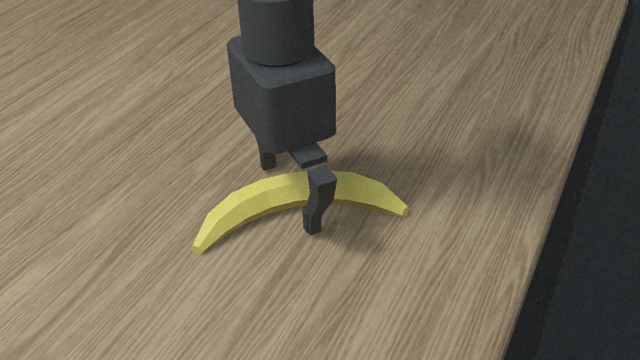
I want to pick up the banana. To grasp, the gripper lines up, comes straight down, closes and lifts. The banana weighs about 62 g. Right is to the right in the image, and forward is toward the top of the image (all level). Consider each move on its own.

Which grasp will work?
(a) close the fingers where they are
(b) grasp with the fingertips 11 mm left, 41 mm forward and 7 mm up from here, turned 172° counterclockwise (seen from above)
(a)
